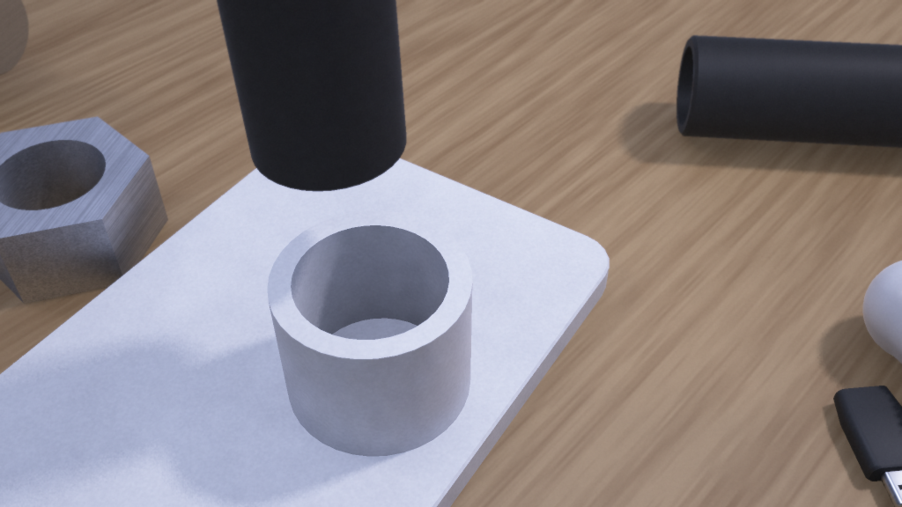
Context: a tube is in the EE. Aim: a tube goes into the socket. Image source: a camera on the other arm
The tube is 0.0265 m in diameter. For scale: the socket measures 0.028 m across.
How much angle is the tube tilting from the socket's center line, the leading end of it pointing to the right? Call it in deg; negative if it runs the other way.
1.3
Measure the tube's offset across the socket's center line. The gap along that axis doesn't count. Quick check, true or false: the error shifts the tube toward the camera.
False
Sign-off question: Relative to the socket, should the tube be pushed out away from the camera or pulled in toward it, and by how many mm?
In toward the camera, 12.6 mm
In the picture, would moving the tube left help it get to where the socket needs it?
No
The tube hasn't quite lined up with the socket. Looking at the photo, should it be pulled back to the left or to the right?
It should be pulled back to the right.
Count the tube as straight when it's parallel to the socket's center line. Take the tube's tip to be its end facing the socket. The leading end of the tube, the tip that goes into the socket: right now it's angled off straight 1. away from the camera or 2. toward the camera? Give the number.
2
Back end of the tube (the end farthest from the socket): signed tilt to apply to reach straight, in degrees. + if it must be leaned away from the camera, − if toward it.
-2.1°
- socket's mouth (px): [370, 279]
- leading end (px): [329, 142]
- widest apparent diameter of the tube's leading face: 156 px
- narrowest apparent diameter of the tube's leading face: 91 px
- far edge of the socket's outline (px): [363, 225]
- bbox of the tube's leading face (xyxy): [251, 99, 406, 191]
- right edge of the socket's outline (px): [448, 270]
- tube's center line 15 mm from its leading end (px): [317, 65]
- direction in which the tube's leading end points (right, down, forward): [0.03, 0.73, 0.68]
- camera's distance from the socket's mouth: 16.4 cm
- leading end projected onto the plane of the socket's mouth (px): [340, 233]
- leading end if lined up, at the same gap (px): [361, 187]
